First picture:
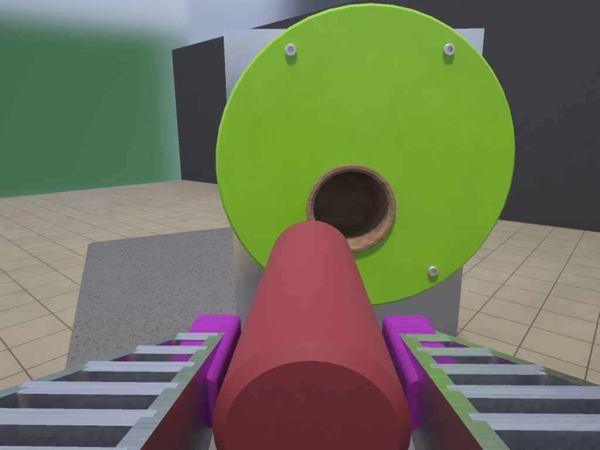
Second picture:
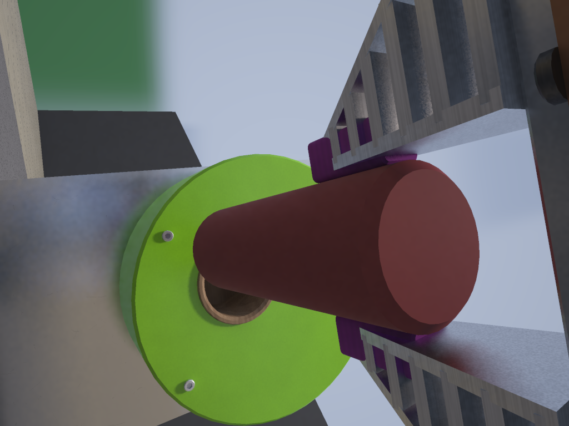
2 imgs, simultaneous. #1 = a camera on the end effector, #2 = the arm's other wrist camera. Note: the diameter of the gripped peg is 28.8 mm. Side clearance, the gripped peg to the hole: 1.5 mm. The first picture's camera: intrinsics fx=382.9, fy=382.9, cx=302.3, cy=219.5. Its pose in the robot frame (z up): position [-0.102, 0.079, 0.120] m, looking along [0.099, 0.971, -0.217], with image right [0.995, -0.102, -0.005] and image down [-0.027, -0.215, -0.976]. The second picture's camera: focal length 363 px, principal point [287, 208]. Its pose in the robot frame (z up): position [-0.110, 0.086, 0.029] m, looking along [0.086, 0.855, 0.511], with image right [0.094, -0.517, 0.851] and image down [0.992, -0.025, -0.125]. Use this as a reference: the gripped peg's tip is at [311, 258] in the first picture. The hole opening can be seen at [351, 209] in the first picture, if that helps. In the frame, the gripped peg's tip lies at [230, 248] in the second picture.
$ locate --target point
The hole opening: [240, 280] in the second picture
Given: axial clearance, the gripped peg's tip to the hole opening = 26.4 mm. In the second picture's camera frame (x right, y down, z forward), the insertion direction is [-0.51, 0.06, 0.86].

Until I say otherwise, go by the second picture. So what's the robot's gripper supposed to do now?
Swing the gripped peg's rear end 2° down in the image, pivoting on its tip. Shift the gripped peg 12 mm down in the image and 18 mm farther from the camera. Then slide it straight in.

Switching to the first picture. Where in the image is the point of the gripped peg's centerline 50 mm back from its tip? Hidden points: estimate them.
[311, 323]

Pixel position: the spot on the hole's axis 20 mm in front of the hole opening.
[359, 220]

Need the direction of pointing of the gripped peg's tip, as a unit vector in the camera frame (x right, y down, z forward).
[0.02, -0.20, 0.98]

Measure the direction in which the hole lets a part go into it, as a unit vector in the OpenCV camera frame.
[-0.01, -0.22, 0.98]

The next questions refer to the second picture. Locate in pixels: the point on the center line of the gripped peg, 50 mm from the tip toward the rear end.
[309, 246]

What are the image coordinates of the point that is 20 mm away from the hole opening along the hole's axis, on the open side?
[260, 286]

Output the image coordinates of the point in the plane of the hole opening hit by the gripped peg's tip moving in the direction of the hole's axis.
[207, 246]

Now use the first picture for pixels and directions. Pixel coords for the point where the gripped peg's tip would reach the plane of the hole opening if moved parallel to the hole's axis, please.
[309, 239]
